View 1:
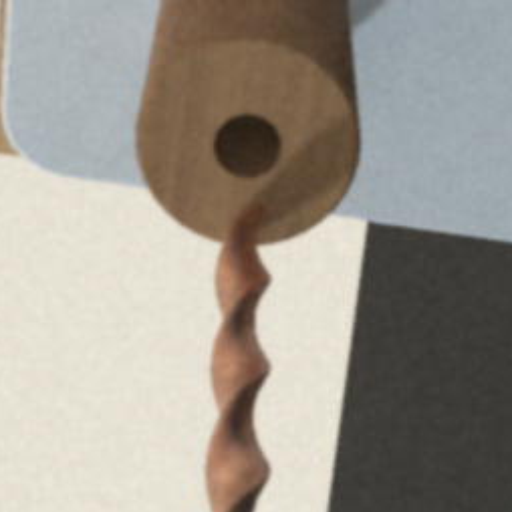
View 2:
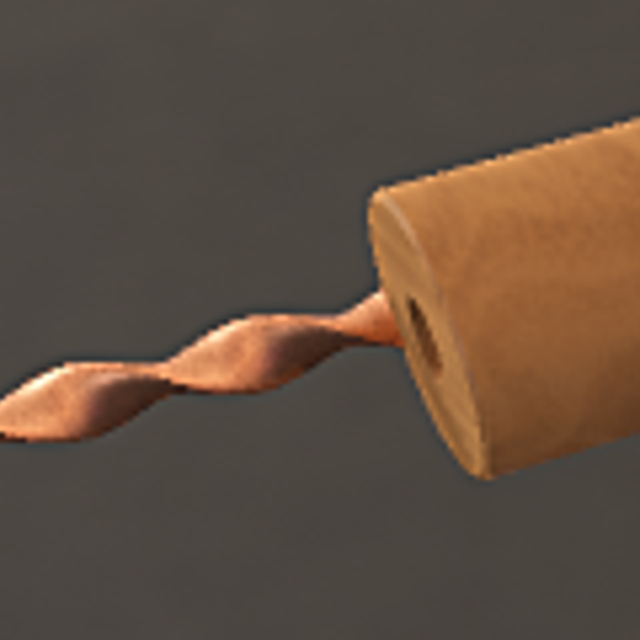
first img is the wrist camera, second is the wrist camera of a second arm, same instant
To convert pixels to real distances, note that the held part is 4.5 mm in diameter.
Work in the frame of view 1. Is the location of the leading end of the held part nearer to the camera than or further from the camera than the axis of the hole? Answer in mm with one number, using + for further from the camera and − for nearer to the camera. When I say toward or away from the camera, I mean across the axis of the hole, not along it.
+6.4
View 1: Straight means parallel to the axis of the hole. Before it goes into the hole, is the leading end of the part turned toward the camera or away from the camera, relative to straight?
toward
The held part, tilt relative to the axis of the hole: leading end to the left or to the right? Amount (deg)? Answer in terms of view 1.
left, 0.7 deg
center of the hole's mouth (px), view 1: [247, 146]
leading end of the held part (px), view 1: [244, 222]
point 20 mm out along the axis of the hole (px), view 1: [241, 265]
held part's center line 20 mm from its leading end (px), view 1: [240, 375]
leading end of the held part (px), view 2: [393, 318]
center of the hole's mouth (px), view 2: [425, 340]
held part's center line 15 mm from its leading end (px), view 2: [157, 381]
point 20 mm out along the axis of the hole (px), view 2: [106, 433]
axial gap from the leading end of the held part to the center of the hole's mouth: 0.3 mm
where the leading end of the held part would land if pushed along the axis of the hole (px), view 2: [398, 317]
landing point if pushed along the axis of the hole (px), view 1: [245, 220]
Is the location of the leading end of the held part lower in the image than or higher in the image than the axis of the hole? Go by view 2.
higher
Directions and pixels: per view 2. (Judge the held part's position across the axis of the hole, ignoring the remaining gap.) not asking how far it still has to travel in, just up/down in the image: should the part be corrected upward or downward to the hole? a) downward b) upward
a
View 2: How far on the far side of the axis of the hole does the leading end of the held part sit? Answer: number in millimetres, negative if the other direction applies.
+6.2
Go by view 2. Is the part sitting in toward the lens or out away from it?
out
